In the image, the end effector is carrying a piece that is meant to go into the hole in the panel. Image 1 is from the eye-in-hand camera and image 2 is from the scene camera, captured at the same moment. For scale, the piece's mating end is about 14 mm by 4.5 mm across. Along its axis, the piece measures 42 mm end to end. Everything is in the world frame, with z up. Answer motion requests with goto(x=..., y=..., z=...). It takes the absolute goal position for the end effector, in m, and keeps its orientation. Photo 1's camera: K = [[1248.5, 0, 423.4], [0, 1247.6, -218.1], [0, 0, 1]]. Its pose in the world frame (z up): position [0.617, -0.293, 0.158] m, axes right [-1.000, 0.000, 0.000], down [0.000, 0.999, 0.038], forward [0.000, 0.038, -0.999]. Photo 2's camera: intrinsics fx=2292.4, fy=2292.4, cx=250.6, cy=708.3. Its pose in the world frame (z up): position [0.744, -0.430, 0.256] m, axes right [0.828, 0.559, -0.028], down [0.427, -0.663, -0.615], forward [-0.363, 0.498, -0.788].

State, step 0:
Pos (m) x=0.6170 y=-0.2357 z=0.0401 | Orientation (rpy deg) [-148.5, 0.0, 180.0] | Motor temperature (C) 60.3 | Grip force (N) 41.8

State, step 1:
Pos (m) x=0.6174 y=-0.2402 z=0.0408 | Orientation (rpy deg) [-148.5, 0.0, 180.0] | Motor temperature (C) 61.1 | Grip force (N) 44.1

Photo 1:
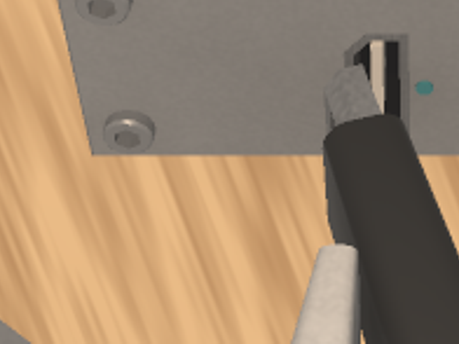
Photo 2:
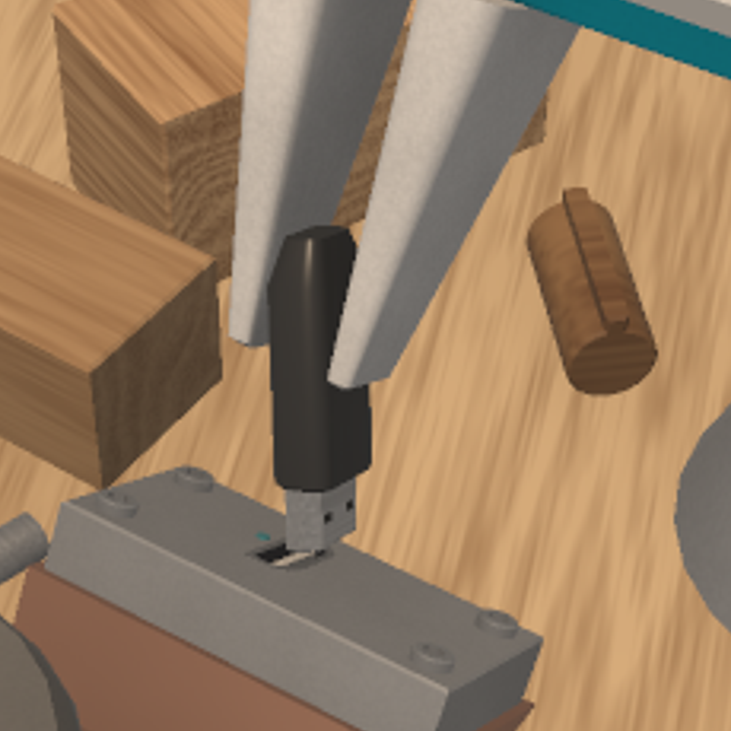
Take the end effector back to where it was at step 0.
goto(x=0.6170, y=-0.2357, z=0.0401)
